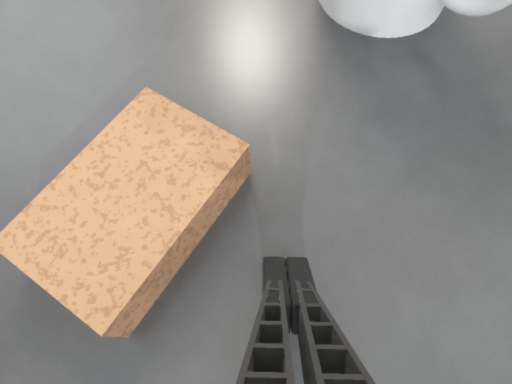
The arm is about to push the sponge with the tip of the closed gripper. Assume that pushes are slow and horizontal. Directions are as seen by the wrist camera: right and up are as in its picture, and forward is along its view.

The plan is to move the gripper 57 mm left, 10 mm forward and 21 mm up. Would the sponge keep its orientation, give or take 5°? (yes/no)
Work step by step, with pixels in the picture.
The push goes from (284, 268) to (163, 219).
In the picture, it goes mostly left.
The center of mass is at (137, 203). Projected to the push's height, it's at (143, 209).
The push's line passes through the center of mass.
Pushing left, through the center of mass, slides it with almost no turn.
Answer: yes
